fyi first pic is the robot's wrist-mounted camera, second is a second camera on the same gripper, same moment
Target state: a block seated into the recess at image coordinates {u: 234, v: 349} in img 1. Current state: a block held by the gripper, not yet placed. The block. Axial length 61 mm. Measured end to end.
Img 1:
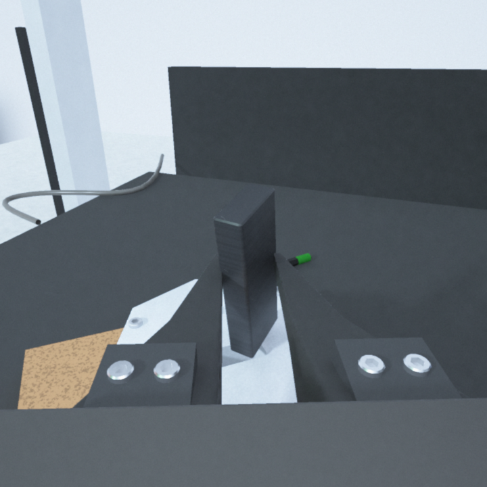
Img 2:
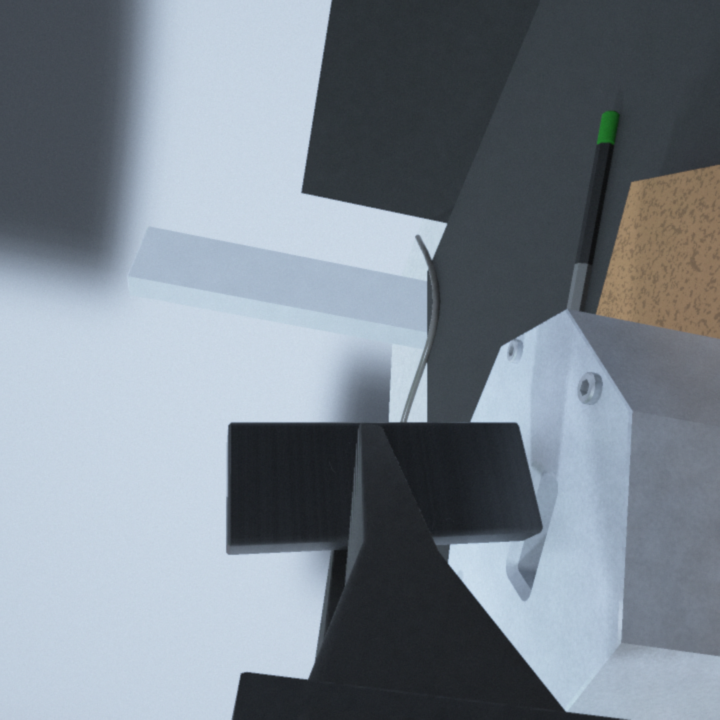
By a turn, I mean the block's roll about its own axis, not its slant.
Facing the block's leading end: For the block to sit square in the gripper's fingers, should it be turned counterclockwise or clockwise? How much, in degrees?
Clockwise, 31°
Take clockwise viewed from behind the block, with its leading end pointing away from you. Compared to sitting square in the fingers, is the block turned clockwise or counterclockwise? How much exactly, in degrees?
Clockwise, 31°
